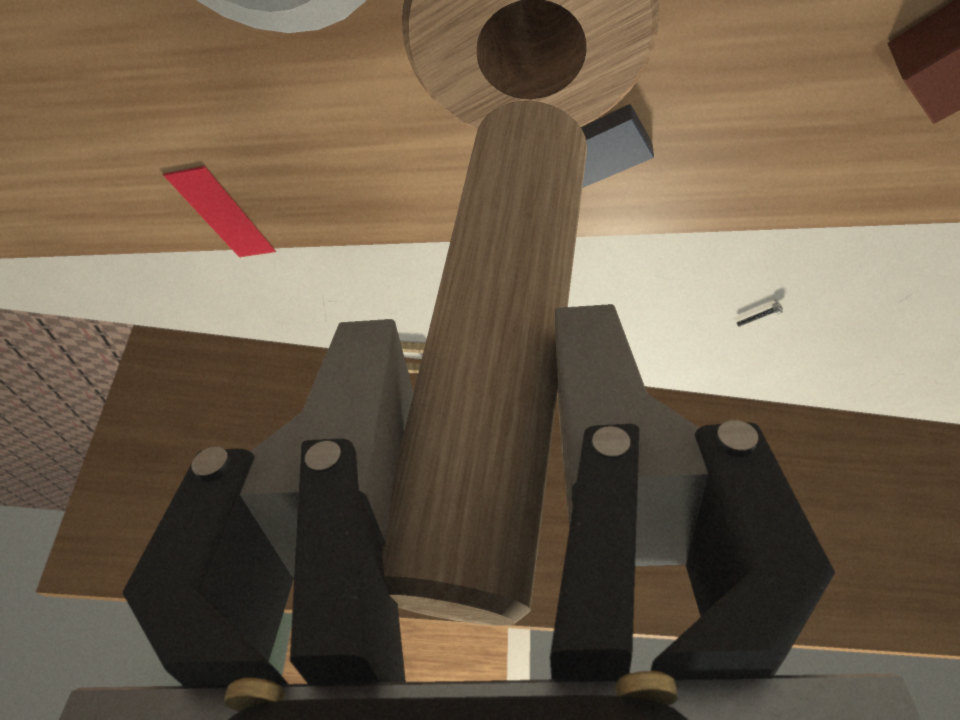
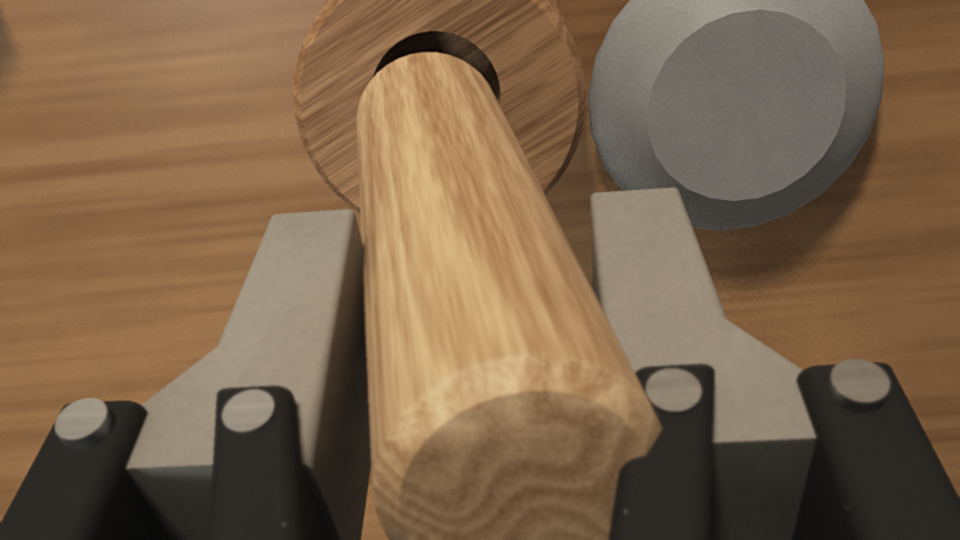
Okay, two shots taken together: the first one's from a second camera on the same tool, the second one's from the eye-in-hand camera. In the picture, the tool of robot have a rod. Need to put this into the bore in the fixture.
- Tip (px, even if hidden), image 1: (531, 141)
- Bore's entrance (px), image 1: (531, 52)
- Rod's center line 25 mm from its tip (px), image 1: (515, 230)
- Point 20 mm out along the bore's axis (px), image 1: (530, 111)
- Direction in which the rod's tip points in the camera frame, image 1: [0.17, -0.87, 0.47]
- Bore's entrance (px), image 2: (435, 96)
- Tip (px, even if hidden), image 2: (427, 119)
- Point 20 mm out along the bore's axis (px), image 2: (431, 129)
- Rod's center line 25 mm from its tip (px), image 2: (441, 172)
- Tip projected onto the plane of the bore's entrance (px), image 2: (432, 78)
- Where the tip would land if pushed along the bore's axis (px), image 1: (532, 66)
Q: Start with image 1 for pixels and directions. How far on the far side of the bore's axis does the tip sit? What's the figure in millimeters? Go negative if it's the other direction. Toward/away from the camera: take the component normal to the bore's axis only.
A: +4
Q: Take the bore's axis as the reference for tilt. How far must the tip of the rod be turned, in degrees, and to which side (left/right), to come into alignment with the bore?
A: 7 degrees, left
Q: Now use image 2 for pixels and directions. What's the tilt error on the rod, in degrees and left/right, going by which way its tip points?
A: 7° left
